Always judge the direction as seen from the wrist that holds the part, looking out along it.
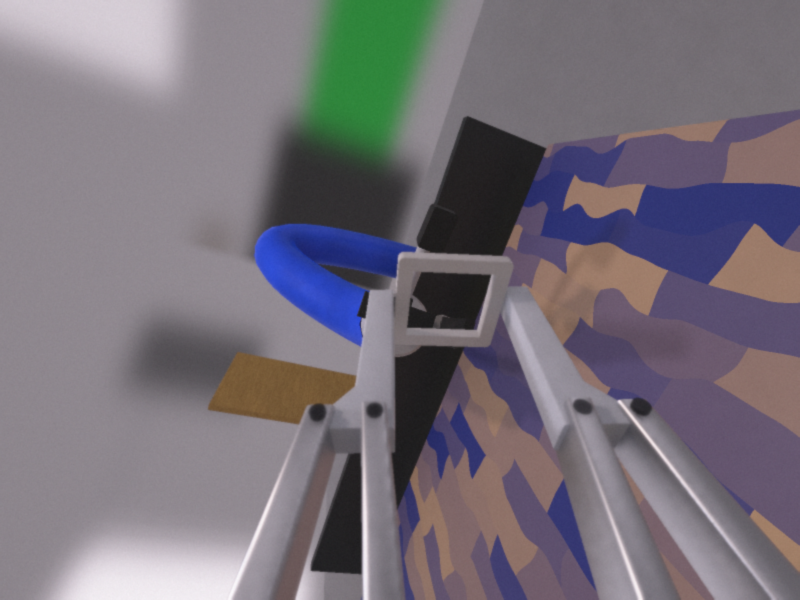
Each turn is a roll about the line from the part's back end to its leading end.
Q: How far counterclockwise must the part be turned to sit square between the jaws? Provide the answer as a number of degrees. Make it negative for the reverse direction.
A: 5
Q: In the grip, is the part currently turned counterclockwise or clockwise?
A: Clockwise
